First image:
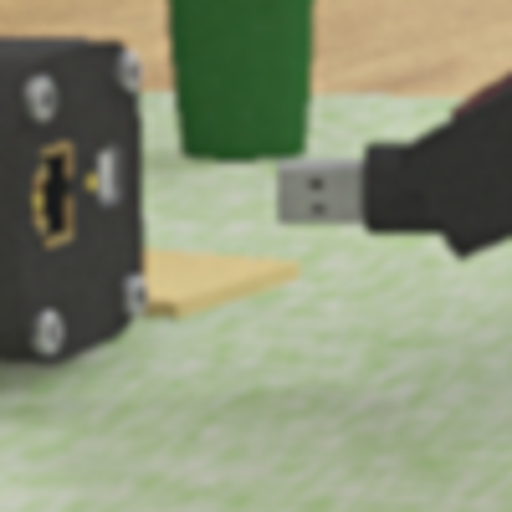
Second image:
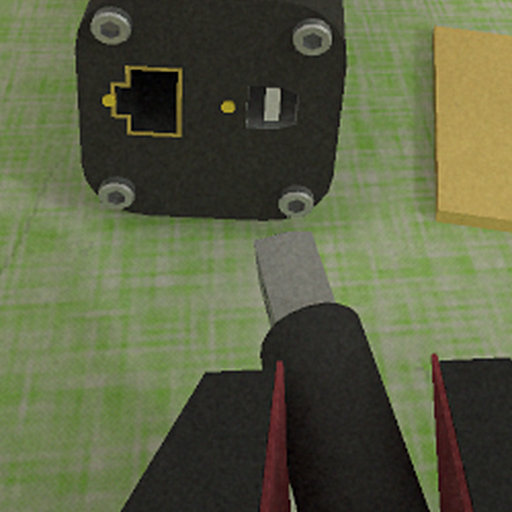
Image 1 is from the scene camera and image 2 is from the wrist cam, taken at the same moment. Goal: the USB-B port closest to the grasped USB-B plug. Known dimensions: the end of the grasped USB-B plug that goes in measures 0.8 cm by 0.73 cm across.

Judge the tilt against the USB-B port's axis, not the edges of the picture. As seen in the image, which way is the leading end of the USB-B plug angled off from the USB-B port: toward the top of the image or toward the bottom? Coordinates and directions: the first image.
bottom

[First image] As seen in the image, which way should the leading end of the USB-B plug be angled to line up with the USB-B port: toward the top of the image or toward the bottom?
top

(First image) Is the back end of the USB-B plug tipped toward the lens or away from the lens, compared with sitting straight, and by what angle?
Away from the lens, 15°

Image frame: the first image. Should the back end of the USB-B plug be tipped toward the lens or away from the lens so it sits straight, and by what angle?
Toward the lens, 15°

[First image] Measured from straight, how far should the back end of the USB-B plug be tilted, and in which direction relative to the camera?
15°, toward the camera

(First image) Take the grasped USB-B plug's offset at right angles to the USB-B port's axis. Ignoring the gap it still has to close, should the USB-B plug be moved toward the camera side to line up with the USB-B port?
Yes

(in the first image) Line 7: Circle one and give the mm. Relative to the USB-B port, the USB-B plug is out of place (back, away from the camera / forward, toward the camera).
Back, away from the camera, 2.6 mm

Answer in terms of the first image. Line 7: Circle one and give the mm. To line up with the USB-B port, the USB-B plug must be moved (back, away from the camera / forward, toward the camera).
Forward, toward the camera, 2.6 mm

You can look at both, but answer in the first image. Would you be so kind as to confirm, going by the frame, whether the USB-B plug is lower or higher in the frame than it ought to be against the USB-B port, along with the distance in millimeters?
Lower, 0.8 mm
